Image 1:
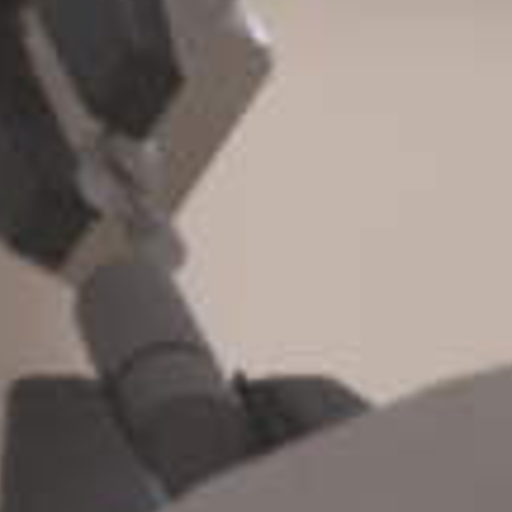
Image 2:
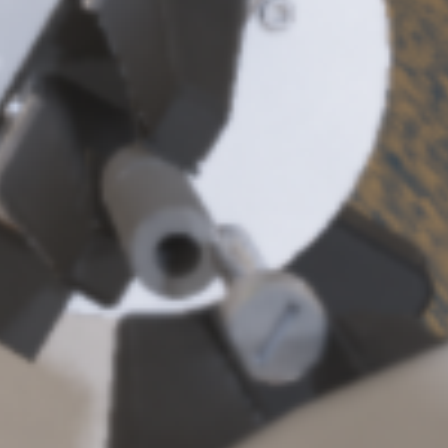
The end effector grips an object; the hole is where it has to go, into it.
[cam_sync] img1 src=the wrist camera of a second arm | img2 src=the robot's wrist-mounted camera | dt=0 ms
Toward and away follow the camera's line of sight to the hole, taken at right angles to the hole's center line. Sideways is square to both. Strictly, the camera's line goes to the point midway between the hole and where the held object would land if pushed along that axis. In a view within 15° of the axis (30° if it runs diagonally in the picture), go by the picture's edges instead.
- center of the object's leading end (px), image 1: [163, 254]
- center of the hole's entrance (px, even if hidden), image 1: [126, 305]
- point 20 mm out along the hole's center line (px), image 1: [81, 208]
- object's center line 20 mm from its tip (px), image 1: [120, 175]
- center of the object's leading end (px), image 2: [228, 244]
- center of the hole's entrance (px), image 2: [177, 255]
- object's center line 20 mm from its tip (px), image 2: [268, 318]
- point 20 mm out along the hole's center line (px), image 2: [215, 335]
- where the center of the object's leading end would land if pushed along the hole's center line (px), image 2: [214, 219]
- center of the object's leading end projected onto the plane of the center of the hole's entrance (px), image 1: [183, 291]

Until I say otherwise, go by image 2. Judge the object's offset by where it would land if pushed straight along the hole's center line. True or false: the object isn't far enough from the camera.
True

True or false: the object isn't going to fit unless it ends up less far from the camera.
False
